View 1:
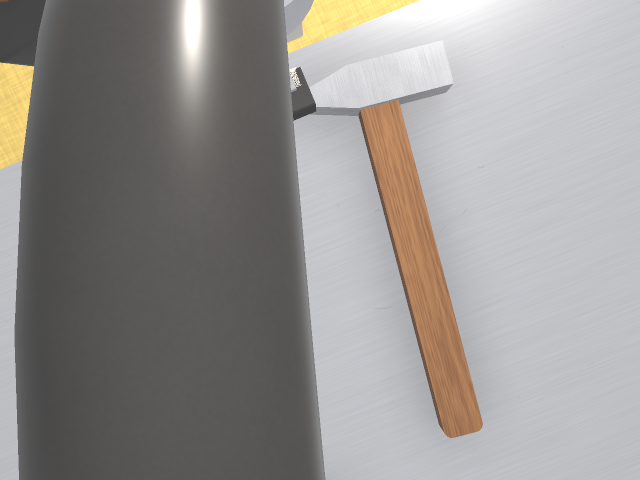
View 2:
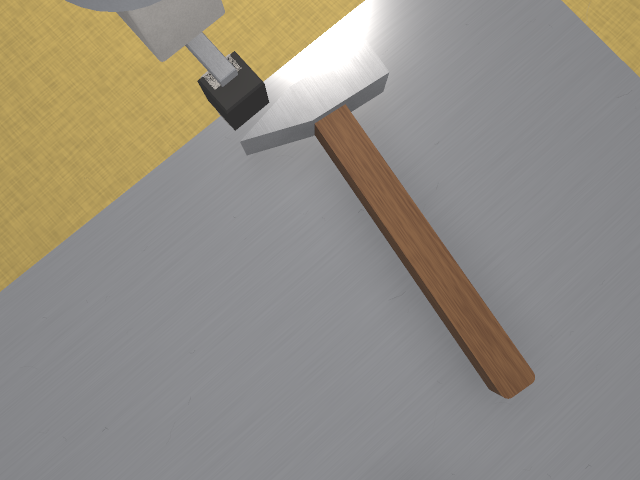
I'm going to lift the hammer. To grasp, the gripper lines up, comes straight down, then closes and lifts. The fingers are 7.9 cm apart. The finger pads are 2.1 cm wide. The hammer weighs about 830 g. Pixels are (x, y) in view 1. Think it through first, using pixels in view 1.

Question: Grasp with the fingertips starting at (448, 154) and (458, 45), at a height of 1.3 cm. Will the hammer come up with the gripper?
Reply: Way in: clear.
The fingers overlap it by 1.8 cm from their tips.
They meet a corner or a slope.
That's too steep for friction to hold.
Answer: No.
